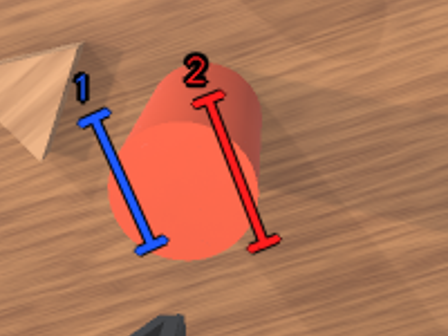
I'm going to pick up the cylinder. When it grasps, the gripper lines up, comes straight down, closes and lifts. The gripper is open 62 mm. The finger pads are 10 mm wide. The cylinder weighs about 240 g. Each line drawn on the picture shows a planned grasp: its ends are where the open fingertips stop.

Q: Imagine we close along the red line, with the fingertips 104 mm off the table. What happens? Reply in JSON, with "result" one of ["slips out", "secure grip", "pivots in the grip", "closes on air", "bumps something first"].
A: {"result": "closes on air"}
